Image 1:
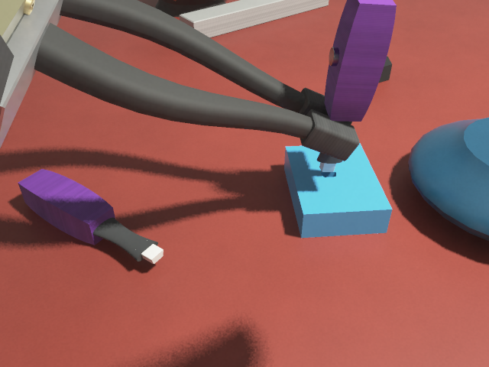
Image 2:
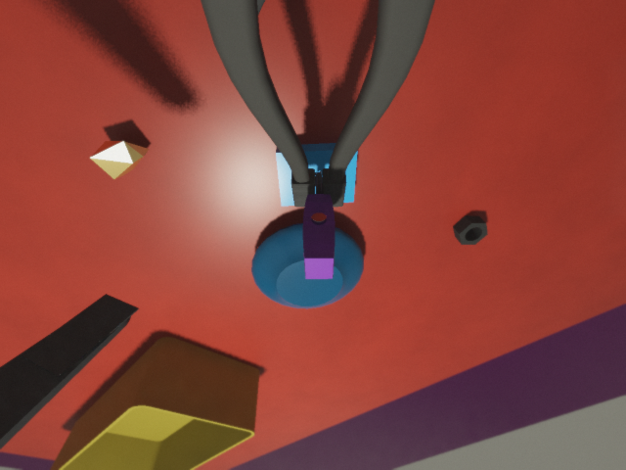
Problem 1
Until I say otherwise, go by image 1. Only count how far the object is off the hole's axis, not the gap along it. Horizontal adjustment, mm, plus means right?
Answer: 1 mm

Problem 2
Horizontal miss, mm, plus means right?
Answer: -1 mm

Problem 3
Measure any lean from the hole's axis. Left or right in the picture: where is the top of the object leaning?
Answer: Right

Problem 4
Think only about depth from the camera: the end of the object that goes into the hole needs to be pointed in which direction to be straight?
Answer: Toward the camera
